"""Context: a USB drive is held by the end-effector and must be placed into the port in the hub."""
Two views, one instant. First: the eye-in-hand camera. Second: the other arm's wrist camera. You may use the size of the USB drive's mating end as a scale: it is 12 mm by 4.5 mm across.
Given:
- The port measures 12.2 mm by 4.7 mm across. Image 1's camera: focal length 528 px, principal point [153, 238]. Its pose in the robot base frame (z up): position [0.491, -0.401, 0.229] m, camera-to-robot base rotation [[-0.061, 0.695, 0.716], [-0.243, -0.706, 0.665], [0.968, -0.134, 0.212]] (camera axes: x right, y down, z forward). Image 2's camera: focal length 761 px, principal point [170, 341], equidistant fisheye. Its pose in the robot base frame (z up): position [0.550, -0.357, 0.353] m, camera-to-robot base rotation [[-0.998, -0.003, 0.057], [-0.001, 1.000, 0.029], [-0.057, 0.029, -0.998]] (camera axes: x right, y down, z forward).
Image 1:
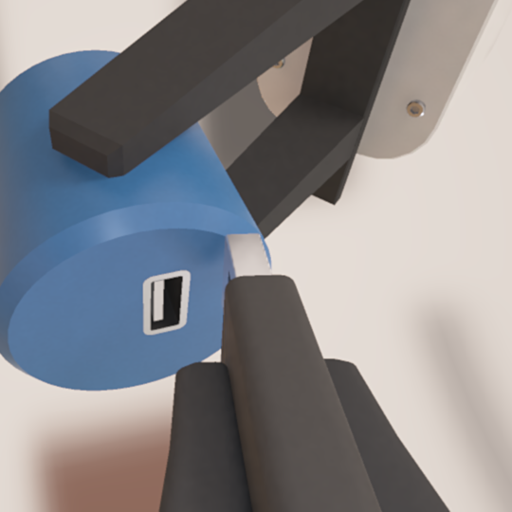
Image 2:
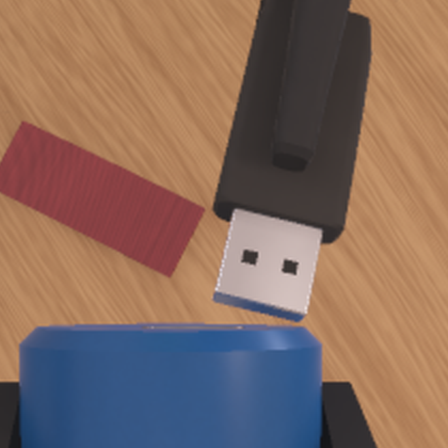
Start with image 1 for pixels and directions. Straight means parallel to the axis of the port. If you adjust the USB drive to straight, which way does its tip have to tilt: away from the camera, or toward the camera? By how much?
Toward the camera, 17 degrees
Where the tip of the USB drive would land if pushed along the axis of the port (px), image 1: [232, 255]
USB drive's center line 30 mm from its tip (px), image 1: [288, 472]
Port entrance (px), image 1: [165, 304]
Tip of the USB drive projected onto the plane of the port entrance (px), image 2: [258, 329]
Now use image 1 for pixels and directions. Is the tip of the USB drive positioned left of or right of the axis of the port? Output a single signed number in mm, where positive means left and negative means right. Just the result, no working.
-11
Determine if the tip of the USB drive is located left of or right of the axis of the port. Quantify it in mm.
Right, 11 mm
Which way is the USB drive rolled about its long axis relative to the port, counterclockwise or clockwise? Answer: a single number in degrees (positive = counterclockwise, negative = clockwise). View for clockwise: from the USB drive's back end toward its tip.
0
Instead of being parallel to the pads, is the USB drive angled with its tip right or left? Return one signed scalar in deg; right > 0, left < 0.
0
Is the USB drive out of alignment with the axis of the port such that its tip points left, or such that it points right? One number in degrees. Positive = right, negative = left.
+9
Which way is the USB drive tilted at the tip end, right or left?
Right
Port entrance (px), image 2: [193, 327]
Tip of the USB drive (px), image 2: [258, 308]
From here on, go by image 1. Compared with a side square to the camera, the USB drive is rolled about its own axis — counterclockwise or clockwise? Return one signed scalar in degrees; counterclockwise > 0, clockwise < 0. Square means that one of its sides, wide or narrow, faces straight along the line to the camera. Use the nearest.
-14
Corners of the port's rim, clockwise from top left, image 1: [150, 281], [183, 274], [179, 324], [150, 331]
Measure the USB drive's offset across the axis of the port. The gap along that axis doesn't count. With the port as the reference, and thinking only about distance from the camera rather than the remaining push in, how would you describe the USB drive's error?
Closer to the camera than the target
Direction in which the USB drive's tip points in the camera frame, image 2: [-0.23, 0.95, -0.20]
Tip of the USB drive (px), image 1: [239, 270]
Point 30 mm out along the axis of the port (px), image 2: [192, 117]
